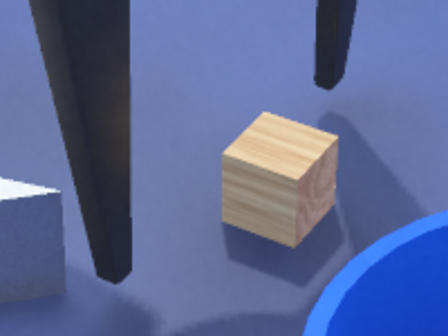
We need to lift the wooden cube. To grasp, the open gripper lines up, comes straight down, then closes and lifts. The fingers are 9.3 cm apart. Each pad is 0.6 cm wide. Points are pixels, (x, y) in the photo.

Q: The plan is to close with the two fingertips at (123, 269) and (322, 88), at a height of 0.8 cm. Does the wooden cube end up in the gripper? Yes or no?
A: No
